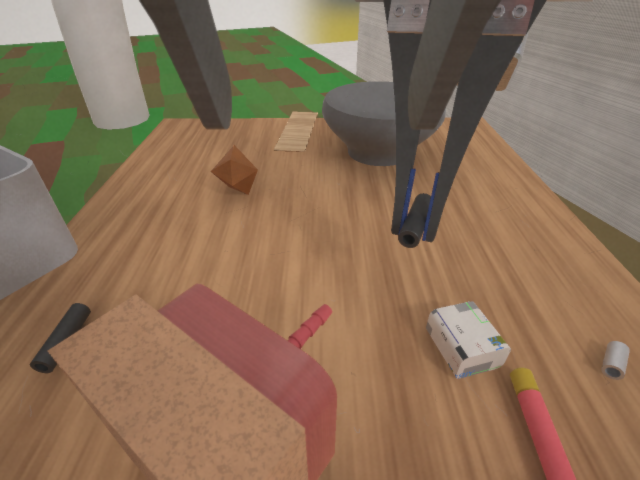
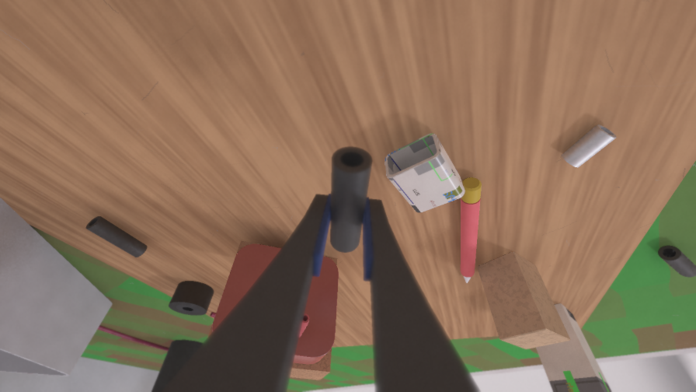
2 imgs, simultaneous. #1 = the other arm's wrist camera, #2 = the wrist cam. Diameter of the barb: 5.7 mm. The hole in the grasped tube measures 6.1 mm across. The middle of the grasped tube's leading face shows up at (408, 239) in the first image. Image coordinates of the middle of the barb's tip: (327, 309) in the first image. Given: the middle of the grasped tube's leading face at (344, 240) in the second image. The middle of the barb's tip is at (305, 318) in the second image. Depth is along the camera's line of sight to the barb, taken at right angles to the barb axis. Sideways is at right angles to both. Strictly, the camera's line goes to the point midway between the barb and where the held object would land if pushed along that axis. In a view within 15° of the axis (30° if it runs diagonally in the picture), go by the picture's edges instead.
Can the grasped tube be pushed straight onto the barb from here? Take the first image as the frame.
Not yet. Tilt the grasped tube's rear end 12 degrees to the right and 6 degrees nearer to the camera, pivoting on its leading end. Move the grasped tube 4.6 mm to the left and 5.3 mm nearer to the camera. Then slide it straight on.
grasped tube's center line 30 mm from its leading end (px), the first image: (421, 208)
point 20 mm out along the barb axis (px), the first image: (357, 278)
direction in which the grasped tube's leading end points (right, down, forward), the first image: [-0.40, 0.57, -0.72]
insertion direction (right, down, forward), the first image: [-0.61, 0.50, -0.62]
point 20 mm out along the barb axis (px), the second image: (313, 303)
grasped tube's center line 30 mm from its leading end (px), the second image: (350, 179)
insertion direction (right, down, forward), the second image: [-0.29, 0.65, 0.71]
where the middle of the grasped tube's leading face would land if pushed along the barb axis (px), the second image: (310, 305)
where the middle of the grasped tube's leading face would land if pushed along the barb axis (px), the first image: (331, 323)
